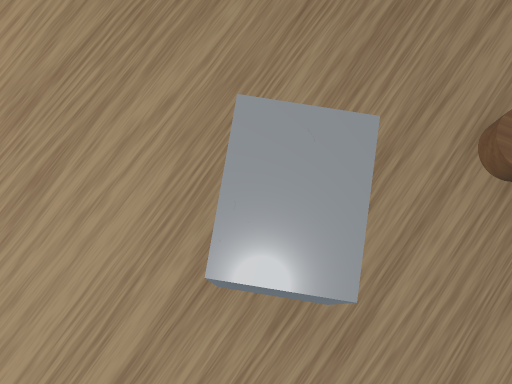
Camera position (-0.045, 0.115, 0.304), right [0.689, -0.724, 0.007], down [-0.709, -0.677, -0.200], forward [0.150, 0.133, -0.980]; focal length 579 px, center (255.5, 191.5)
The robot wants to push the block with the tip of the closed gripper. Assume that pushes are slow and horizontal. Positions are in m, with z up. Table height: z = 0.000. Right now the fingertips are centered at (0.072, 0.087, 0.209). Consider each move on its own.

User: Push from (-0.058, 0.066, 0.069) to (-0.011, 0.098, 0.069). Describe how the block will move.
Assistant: It slides, and turns counterclockwise by about 10° (seen from above).

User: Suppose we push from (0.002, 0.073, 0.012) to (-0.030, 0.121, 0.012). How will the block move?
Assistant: It slides, and turns clockwise by about 35° (seen from above).

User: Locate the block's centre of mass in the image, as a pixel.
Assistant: (288, 212)

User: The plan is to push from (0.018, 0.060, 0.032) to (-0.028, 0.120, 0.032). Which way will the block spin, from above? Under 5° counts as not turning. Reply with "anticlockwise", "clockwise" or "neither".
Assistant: clockwise

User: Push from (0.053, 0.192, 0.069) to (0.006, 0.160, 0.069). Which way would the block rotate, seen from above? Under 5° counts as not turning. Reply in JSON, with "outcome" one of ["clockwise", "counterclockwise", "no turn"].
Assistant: {"outcome": "counterclockwise"}
